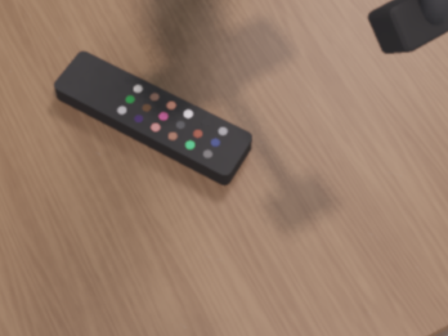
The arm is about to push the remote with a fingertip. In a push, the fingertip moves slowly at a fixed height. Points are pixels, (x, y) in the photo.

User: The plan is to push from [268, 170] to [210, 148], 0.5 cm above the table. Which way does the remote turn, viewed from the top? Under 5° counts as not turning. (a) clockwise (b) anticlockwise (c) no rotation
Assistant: c
